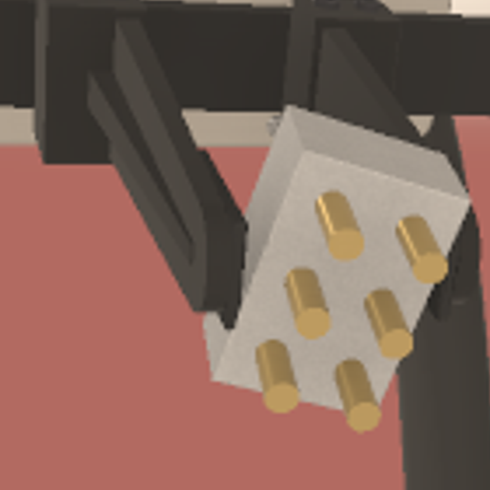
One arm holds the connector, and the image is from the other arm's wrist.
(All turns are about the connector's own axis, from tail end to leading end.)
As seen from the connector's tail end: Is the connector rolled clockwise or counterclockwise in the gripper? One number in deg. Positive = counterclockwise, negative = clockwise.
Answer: 14
